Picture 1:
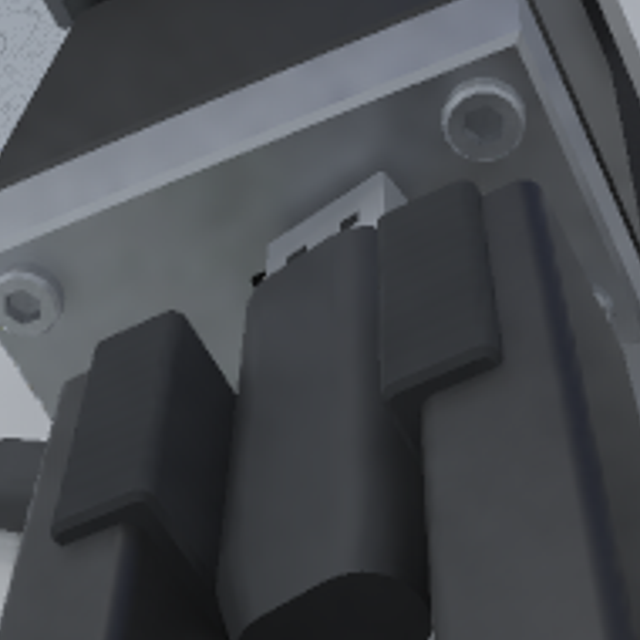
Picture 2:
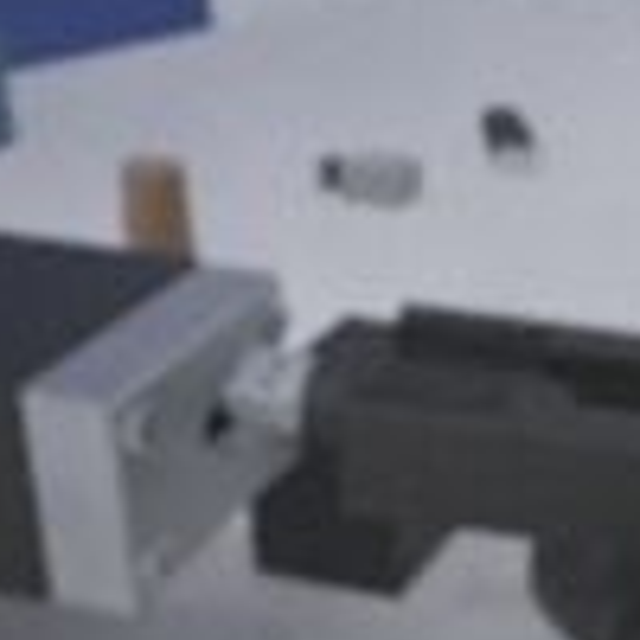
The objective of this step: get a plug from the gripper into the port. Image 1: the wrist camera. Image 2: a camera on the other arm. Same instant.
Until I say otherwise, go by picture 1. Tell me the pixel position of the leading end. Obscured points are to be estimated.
(340, 226)

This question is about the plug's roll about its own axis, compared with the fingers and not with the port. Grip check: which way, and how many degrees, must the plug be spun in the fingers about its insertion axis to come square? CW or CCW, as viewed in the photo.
CW 9°

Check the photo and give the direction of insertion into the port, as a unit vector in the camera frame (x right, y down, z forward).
[0.06, -0.50, 0.87]

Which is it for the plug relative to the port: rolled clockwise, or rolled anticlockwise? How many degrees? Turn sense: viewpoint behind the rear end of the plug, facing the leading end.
11 degrees anticlockwise

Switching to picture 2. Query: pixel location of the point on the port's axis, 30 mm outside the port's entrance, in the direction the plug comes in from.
(412, 448)

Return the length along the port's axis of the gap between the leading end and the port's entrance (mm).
1.2

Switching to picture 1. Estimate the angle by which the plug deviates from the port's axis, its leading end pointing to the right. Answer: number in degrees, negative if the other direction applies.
-3

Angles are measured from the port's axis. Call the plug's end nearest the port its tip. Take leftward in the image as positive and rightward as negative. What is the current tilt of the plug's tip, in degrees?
3°

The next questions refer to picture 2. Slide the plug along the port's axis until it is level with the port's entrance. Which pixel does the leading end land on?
(231, 380)

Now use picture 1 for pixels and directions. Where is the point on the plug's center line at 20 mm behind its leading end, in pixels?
(337, 354)

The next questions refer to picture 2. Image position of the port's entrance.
(223, 418)

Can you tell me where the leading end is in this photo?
(238, 381)

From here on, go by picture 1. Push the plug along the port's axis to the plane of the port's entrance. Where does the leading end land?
(341, 219)

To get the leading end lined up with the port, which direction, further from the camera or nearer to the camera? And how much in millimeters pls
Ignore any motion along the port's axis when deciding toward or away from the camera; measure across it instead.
5.7 mm further

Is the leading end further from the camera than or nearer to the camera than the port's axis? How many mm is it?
5.7 mm nearer

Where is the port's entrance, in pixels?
(327, 276)

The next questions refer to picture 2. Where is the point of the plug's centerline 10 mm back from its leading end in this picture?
(302, 390)

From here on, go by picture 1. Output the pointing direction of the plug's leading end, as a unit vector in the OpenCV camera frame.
[0.00, -0.48, 0.87]

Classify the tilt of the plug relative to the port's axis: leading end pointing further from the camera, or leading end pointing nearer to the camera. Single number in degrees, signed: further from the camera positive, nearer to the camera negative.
1

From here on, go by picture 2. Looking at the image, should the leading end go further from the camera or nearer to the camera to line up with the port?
nearer

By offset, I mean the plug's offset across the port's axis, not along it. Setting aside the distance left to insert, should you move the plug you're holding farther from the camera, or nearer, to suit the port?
Nearer
